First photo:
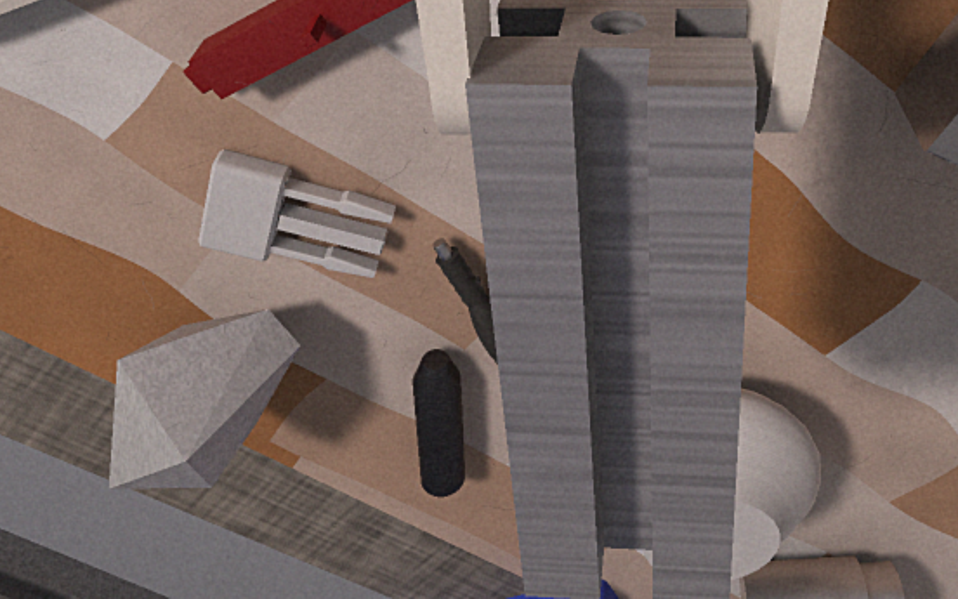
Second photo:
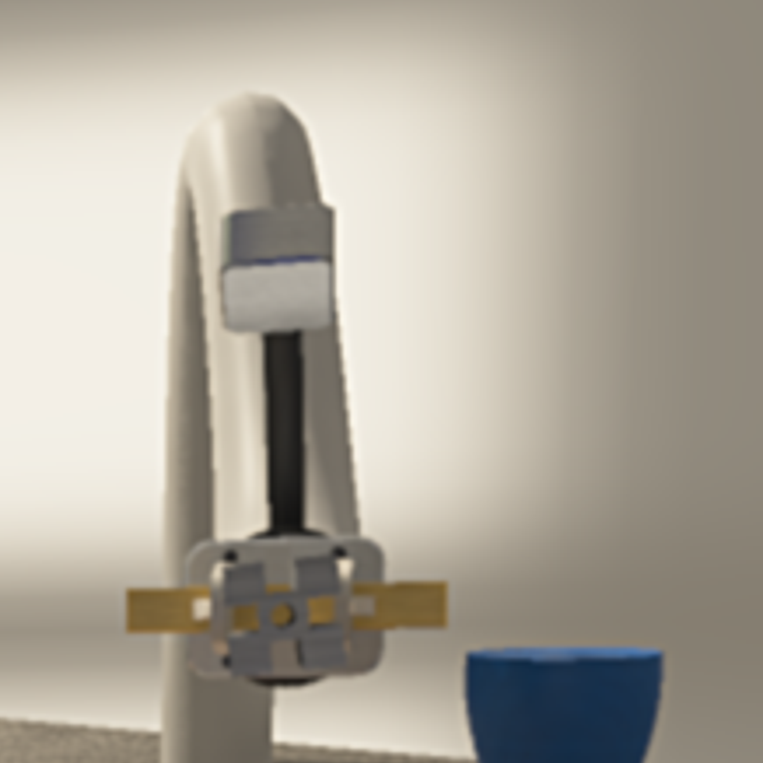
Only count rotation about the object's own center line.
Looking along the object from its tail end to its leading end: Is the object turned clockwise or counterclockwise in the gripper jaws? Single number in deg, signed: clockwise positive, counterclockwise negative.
5
